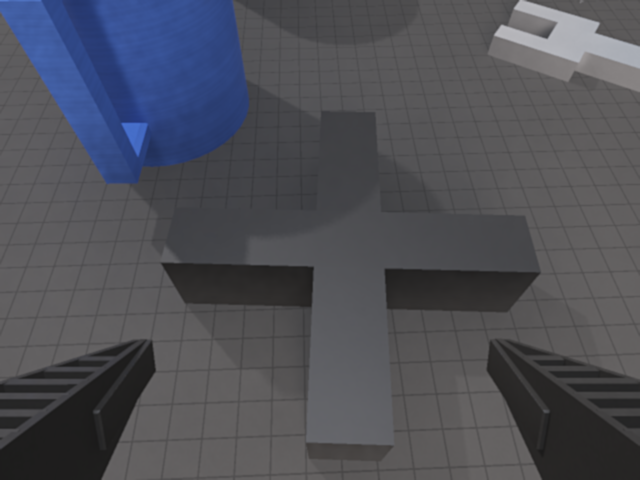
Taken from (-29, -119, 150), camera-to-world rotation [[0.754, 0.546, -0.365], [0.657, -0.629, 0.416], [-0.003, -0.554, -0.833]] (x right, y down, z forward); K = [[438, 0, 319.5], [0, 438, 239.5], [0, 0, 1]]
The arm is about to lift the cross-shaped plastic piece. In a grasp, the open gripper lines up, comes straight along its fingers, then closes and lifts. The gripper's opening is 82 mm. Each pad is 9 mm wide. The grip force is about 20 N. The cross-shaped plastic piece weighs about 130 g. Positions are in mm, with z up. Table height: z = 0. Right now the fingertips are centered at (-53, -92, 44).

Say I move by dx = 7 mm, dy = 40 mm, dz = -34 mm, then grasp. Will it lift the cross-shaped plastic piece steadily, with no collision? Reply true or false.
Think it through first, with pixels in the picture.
Open fingertips: (293, 316) and (533, 315)
Their height above the table: 10 mm
Way in: clear.
The fingers overlap it by 36 mm from their tips.
Width at the pads: 27 mm
Once gripped, the pads press on it head-on.
Weight: about 130 g
Center of mass: (346, 261)
The pads can hold that.
Answer: true
